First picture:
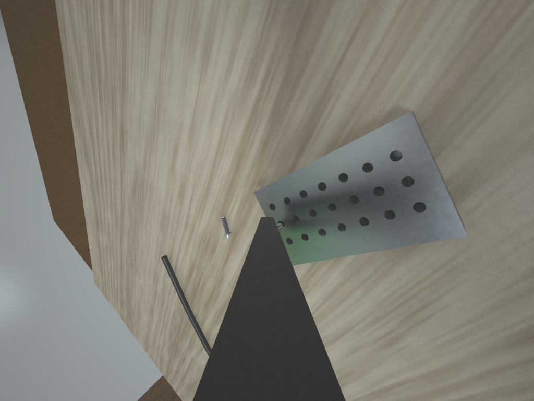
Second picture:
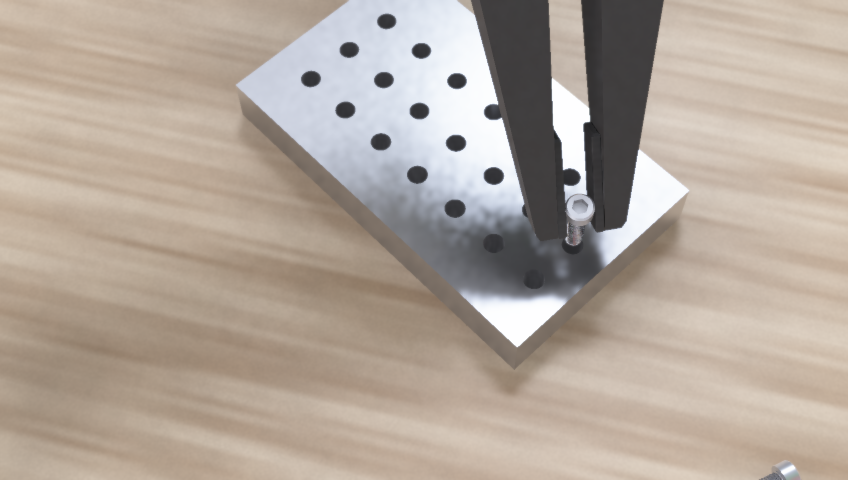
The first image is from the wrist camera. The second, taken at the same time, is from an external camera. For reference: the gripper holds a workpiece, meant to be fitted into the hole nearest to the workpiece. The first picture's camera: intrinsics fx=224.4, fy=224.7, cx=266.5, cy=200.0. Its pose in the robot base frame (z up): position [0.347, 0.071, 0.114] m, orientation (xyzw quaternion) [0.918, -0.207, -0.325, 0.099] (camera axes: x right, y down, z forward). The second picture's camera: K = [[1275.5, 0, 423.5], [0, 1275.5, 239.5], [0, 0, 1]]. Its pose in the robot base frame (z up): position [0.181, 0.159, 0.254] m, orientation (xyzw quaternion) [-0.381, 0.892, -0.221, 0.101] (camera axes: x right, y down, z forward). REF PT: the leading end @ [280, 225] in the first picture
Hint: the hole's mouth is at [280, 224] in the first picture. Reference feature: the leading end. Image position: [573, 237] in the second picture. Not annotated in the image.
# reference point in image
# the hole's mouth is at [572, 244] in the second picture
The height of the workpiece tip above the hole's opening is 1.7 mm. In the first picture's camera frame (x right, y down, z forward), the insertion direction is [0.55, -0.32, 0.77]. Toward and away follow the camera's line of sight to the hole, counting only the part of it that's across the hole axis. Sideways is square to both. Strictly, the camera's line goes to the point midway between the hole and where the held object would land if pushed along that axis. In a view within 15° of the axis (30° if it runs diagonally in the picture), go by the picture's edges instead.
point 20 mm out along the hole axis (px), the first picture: [263, 238]
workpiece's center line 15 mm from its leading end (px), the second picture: [578, 213]
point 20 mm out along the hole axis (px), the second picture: [581, 199]
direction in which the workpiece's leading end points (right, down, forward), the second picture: [0.03, 0.34, 0.94]
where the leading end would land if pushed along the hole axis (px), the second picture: [572, 241]
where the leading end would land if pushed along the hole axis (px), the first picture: [282, 224]
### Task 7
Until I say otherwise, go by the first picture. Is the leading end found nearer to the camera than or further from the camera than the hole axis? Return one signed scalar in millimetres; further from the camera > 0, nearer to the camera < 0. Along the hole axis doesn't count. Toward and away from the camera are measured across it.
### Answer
-0.4
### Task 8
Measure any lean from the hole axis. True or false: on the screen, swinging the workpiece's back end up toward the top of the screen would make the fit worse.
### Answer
True
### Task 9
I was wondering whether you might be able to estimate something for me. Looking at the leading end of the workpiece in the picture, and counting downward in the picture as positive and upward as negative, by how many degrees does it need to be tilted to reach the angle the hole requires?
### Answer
-8°
